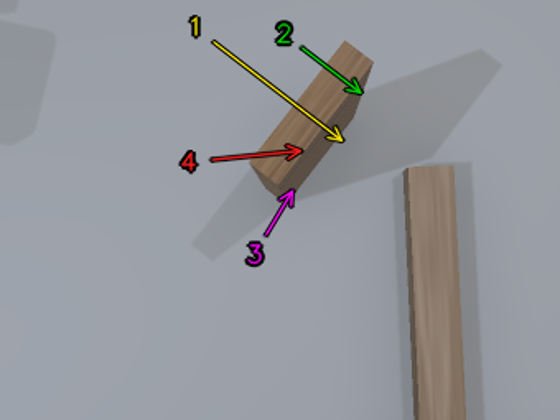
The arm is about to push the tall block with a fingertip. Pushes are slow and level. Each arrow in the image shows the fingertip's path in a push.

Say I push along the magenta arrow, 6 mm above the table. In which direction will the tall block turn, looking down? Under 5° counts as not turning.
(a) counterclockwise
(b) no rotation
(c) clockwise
b
